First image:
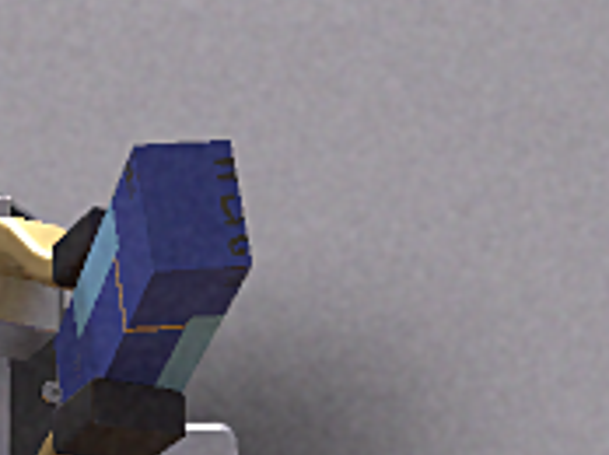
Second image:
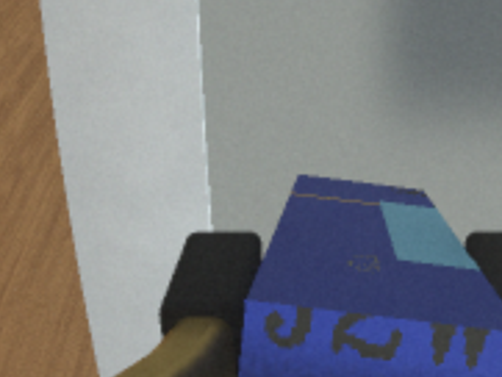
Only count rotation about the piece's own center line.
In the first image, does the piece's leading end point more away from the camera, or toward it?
toward
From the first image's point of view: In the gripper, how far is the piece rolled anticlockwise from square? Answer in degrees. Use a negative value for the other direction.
8
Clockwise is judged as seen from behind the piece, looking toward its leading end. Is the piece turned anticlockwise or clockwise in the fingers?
clockwise
